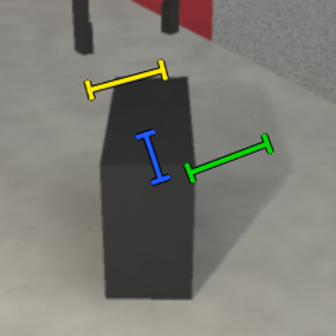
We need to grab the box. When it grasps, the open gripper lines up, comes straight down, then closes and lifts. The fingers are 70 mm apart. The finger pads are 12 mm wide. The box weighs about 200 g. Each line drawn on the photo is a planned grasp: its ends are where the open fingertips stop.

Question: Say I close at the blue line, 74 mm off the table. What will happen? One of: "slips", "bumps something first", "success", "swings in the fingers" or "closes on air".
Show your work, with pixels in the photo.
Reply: Open fingertips: (145, 134) and (160, 179)
Way in: a finger hits the box at (137, 106).
Answer: bumps something first
